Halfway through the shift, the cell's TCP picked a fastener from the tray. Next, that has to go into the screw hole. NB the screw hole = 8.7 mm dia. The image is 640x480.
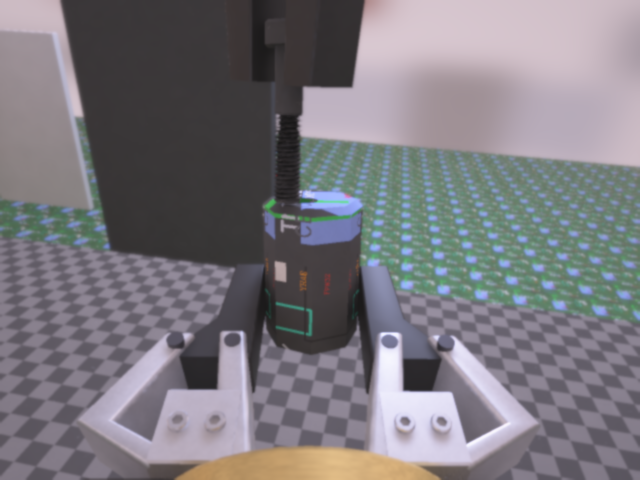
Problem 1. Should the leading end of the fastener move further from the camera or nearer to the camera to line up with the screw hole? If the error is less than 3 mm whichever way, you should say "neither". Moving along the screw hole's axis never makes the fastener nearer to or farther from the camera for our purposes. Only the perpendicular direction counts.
further

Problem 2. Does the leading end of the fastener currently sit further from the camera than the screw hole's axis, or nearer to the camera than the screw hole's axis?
nearer

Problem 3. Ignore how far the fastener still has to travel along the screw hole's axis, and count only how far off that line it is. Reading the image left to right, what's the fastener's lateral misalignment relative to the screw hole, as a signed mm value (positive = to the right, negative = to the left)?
-5 mm

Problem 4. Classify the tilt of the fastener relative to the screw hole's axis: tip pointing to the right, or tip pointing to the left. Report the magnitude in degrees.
left, 1°
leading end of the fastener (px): (287, 201)
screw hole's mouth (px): (304, 200)
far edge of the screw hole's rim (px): (303, 197)
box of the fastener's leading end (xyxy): [274, 198, 300, 203]
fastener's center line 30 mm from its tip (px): (289, 92)
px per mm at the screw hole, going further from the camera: 0.7
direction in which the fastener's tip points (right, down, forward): [-0.04, 0.95, 0.30]
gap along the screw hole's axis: 1 mm
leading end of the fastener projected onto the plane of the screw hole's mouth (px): (287, 205)
